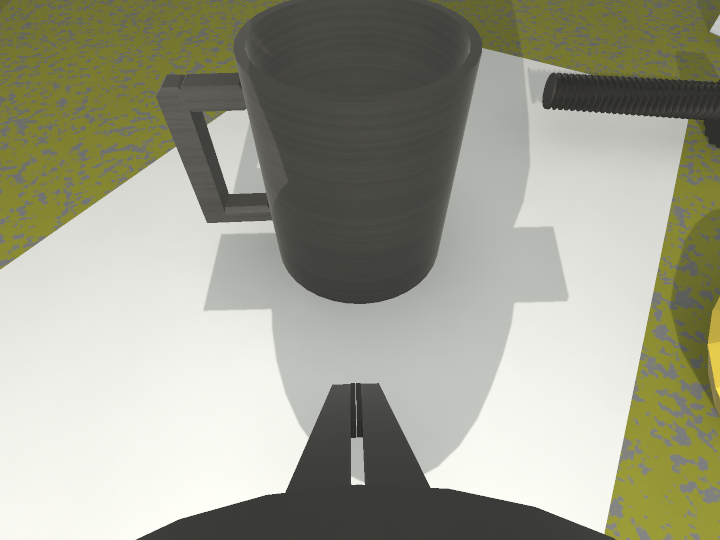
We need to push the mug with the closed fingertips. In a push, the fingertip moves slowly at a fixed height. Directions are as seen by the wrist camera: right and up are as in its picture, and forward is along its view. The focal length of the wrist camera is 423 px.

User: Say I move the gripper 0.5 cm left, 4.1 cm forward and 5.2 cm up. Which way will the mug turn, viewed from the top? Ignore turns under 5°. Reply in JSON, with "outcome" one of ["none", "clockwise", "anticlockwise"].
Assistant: {"outcome": "none"}

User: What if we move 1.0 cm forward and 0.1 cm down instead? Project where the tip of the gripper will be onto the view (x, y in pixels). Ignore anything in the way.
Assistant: (355, 386)
